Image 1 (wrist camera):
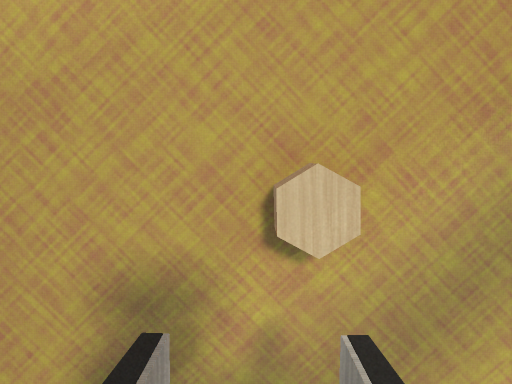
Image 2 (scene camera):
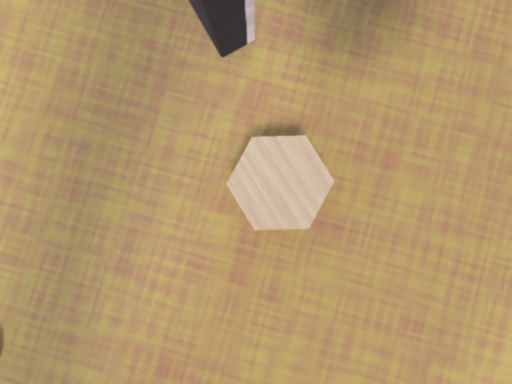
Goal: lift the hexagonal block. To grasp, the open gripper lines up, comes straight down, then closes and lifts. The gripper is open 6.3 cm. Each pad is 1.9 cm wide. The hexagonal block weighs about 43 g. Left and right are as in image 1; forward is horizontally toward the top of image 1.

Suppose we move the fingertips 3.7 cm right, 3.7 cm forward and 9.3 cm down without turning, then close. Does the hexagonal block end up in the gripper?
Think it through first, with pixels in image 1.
Open fingertips: (264, 219) and (365, 220)
Their height above the table: 2.1 cm
Way in: clear.
The fingers overlap it by 1.3 cm from their tips.
Width at the pads: 4.9 cm
Once gripped, the pads press on it head-on.
Weight: about 43 g
Center of mass: (313, 208), 0.8 cm horizontally from the middle of where it's gripped
The pads can hold that.
Answer: Yes

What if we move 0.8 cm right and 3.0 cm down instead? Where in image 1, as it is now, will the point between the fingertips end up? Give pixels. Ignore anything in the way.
(271, 322)

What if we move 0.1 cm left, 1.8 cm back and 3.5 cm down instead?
(253, 354)
